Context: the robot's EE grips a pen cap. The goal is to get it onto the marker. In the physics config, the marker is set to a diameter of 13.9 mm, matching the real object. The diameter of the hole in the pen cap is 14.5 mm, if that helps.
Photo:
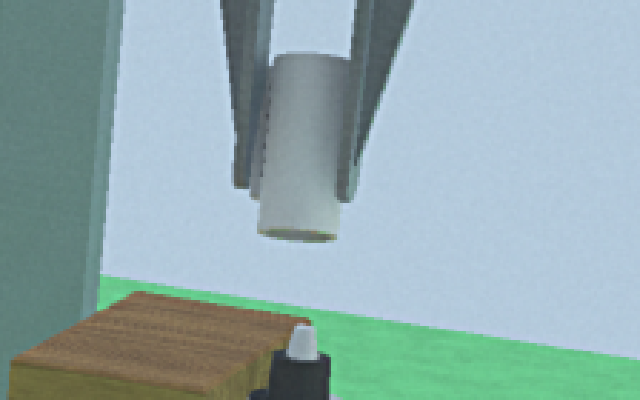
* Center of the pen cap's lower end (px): [297, 235]
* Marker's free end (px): [305, 327]
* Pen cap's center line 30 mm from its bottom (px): [311, 95]
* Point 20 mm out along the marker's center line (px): [315, 236]

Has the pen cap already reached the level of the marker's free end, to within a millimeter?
No
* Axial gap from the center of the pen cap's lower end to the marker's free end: 20.6 mm
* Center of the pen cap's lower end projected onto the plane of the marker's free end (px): [287, 330]

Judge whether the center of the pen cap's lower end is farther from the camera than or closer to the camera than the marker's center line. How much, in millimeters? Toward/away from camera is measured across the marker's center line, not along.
Hard to tell from this view: probably between 11.0 mm closer and 1.0 mm farther. I'd look again from closer, or from another side.

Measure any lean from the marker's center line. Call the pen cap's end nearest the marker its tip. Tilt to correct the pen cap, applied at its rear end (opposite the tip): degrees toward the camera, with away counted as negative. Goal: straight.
20.1°

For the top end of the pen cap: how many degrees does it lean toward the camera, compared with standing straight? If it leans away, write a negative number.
-20.1°

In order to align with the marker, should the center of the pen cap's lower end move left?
No
